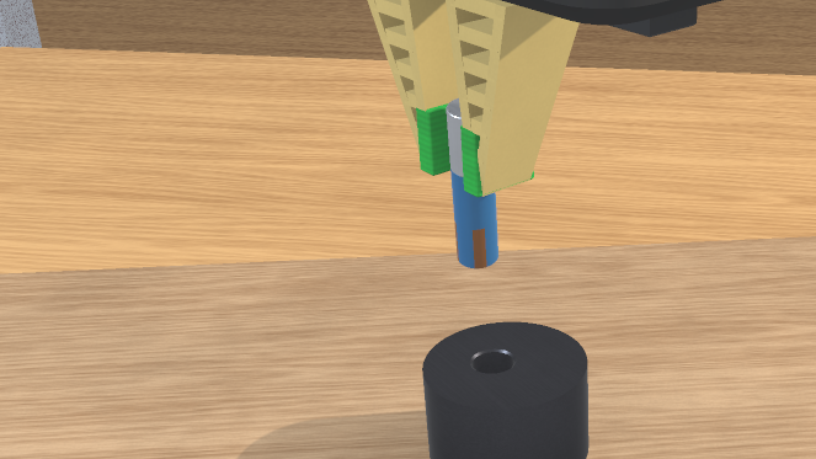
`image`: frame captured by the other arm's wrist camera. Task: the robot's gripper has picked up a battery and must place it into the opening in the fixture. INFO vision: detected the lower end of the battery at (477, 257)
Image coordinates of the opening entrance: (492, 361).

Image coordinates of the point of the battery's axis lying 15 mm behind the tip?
(475, 208)
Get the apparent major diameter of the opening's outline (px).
42 px
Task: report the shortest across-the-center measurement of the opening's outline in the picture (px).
22 px
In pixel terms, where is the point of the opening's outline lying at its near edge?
(493, 372)
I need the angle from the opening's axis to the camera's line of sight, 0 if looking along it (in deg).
58.3 degrees
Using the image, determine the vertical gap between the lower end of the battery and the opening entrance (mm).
29 mm
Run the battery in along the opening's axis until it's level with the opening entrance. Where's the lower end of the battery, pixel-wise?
(483, 355)
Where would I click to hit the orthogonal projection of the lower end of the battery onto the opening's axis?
(487, 262)
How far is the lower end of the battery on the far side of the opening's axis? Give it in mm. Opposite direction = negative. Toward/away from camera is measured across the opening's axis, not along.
+3
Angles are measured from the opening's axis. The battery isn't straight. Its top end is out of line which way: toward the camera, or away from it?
toward
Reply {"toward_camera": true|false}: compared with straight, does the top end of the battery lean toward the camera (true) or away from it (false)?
{"toward_camera": true}
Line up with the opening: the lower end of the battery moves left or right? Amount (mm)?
right, 2 mm
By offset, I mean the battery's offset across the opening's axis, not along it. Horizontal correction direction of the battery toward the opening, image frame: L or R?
R
